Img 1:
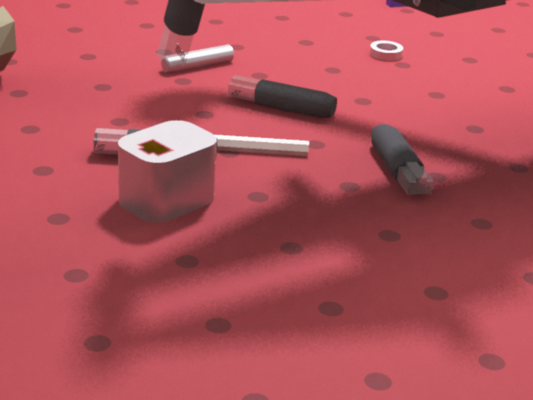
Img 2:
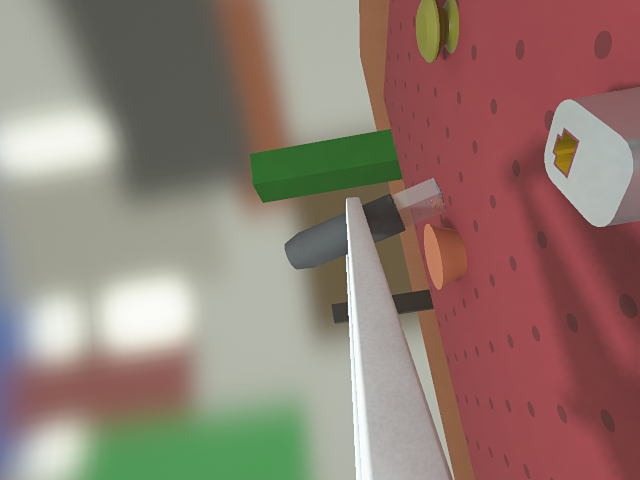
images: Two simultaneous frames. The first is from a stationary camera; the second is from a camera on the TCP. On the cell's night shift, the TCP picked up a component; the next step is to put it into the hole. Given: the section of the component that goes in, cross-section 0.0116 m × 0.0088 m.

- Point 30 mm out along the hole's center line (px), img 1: [156, 81]
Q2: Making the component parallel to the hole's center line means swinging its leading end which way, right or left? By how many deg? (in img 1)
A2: Right, 12°
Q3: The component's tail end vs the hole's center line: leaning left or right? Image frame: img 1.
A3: Right
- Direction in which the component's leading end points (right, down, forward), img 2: [0.90, -0.38, -0.21]
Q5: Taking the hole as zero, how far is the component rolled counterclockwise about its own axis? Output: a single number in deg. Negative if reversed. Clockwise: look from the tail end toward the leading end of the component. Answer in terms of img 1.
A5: -14
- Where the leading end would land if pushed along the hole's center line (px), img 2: [565, 173]
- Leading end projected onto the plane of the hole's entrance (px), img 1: [170, 150]
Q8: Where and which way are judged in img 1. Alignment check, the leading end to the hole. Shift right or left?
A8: Left
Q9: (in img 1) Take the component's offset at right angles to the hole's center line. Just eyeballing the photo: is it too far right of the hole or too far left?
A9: It's too far right.
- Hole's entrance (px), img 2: [565, 153]
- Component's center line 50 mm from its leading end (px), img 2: [307, 249]
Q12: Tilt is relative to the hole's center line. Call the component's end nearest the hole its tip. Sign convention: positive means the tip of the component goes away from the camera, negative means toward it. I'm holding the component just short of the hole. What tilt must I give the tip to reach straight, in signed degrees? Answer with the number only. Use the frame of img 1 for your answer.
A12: -11
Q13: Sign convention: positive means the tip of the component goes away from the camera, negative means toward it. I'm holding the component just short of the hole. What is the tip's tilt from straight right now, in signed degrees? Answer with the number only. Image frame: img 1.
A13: 11
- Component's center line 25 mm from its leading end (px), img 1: [186, 3]
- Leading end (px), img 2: [440, 194]
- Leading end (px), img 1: [171, 57]
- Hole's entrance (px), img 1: [155, 147]
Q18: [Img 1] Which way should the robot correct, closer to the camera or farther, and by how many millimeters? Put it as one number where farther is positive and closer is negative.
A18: +2.9 mm
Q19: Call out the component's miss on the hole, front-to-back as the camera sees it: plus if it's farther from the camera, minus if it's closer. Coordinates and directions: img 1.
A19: -2.9 mm
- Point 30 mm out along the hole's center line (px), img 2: [473, 168]
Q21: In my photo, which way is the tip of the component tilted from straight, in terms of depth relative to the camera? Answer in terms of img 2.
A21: Toward the camera
